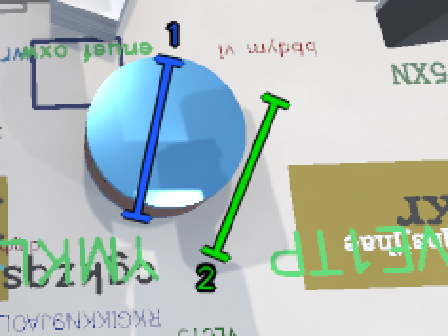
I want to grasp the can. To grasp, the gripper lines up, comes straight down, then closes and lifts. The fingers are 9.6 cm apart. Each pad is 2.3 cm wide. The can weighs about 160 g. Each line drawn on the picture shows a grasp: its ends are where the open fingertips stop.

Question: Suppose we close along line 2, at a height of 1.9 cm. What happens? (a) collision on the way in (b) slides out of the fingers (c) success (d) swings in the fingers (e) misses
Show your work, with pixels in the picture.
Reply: Open fingertips: [215, 254] and [275, 101]
Way in: clear.
The fingers overlap it by 1.6 cm from their tips.
They meet a corner or a slope.
That's too steep for friction to hold.
Answer: b
